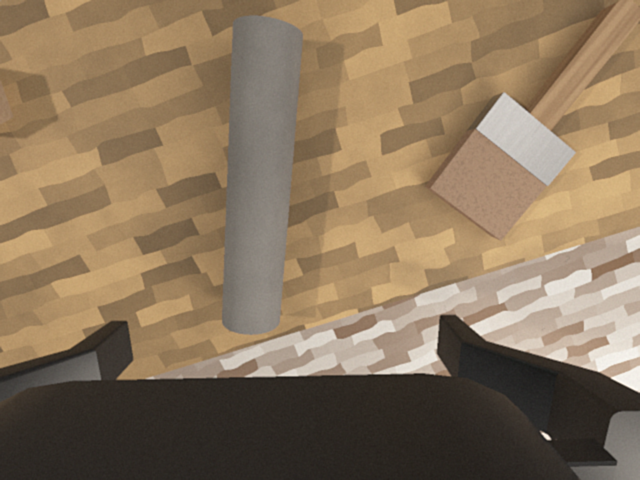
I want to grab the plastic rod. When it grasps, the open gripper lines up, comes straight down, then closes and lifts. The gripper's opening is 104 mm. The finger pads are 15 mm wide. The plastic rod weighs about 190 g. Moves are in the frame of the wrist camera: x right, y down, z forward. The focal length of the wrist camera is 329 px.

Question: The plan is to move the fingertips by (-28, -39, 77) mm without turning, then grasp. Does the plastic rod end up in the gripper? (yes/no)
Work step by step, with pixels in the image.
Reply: Open fingertips: (158, 231) and (341, 229)
Their height above the table: 43 mm
Way in: clear.
Between the pads: nothing. They close 4 mm short of it.
Answer: no

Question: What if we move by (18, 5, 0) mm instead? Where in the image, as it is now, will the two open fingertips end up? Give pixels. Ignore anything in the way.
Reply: (183, 357) and (489, 350)

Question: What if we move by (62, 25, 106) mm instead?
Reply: (317, 329) and (473, 326)

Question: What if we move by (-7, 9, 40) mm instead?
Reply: (166, 334) and (392, 330)

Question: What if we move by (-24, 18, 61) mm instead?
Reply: (152, 339) and (351, 335)

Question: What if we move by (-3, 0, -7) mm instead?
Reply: (106, 348) and (435, 341)

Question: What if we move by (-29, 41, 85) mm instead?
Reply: (163, 366) and (338, 363)

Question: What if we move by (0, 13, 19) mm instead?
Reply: (158, 359) and (420, 353)
